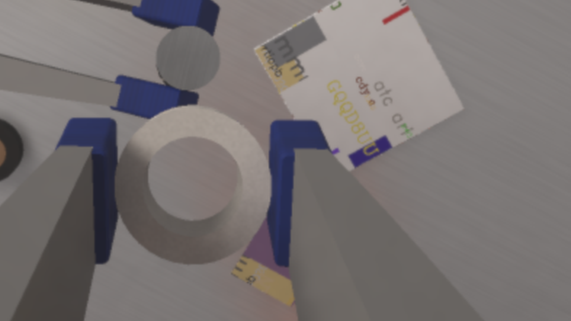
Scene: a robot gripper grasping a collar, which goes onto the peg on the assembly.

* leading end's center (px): (192, 175)
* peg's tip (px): (188, 58)
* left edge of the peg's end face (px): (155, 58)
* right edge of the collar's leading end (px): (263, 175)
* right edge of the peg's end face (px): (220, 58)
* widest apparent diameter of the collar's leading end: 141 px
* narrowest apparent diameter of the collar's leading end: 139 px
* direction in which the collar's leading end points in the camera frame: [0.02, -0.03, 1.00]
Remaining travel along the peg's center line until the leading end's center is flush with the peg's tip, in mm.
Hard to tell when looking along the axis: roughly 12 to 31 mm. A look from the side would help.
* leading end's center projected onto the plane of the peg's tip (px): (189, 162)
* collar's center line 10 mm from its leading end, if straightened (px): (194, 182)
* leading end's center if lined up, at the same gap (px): (191, 54)
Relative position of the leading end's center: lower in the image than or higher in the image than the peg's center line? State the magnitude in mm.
24.2 mm lower
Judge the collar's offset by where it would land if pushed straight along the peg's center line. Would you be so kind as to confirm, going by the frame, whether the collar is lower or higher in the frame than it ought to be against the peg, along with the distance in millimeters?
Lower, 24.2 mm
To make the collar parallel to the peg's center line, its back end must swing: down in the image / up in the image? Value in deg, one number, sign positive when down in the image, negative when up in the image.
0
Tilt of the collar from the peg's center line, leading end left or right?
right
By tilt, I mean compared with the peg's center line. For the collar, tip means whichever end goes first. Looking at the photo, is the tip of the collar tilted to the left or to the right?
To the right.
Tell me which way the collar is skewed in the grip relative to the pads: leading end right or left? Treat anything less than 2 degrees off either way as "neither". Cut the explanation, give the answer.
neither
